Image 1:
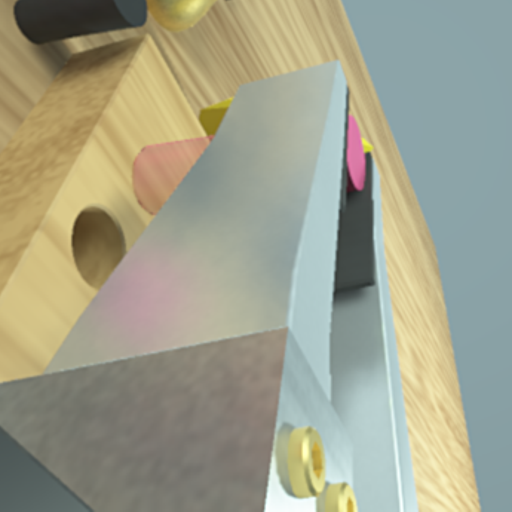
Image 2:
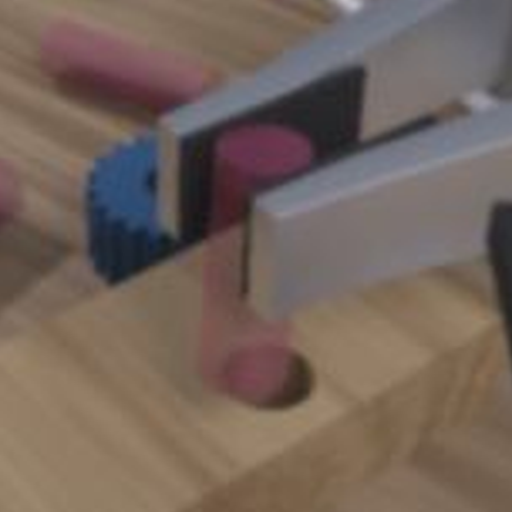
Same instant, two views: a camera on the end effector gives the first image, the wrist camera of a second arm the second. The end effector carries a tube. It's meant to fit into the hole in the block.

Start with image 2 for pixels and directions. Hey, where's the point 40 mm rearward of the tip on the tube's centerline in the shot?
(262, 168)
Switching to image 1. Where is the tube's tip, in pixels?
(150, 180)
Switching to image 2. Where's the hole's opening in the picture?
(269, 375)
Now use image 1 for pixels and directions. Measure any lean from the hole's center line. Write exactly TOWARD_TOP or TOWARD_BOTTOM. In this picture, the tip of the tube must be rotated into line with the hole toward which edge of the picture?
TOWARD_BOTTOM
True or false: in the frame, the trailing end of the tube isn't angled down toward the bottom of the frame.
False
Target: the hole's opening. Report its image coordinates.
(100, 246)
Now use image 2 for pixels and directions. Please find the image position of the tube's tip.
(241, 374)
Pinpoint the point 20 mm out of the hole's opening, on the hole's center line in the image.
(273, 288)
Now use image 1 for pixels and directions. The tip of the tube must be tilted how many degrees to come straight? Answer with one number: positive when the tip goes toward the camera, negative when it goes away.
+3°
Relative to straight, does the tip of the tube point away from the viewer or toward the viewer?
away
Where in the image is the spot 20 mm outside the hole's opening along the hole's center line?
(193, 225)
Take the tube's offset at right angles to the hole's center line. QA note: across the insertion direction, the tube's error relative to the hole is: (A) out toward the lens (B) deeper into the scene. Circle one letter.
B
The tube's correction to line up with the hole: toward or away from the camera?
Toward
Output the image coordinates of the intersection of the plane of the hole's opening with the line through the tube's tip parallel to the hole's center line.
(105, 191)
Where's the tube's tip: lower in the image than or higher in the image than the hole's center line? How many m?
higher, 0.0106 m
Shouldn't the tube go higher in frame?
No
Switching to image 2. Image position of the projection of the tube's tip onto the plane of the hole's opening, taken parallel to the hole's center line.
(239, 418)
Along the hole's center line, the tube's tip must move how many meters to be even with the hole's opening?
0.0103 m
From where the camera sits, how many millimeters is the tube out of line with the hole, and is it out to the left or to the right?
4.7 mm, to the left
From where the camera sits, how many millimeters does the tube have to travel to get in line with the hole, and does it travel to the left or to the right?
4.7 mm, to the right
